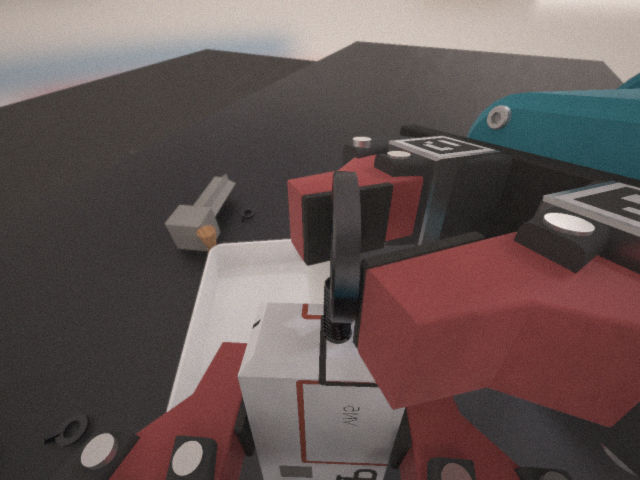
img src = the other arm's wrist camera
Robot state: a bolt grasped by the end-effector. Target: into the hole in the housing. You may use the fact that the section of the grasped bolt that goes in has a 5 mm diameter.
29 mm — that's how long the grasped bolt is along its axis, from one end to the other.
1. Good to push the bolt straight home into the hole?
Yes. It's lined up and straight, so push it straight in.

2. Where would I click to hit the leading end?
(336, 330)

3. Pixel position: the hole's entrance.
(337, 331)

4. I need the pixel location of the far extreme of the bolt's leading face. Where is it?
(337, 320)

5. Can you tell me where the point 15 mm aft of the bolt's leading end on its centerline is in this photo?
(340, 263)

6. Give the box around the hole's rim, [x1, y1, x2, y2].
[322, 320, 351, 343]

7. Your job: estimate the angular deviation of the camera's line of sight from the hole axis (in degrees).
40

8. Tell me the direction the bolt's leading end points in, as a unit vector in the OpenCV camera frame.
[0.00, 0.85, 0.52]

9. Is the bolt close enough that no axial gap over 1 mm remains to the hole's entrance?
Yes

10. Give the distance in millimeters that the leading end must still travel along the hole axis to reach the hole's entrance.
0.2 mm

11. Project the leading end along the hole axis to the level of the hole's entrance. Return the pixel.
(336, 331)

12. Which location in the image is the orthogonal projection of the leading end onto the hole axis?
(337, 331)
